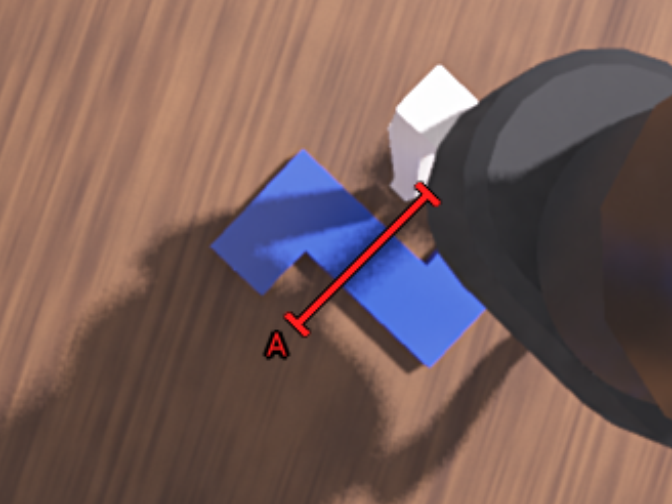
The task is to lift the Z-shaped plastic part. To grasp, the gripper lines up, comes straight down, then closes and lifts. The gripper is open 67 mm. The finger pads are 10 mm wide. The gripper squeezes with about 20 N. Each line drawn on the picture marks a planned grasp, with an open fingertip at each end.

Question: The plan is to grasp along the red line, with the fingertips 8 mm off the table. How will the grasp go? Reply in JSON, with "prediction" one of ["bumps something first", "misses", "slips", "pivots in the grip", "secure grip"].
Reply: {"prediction": "secure grip"}
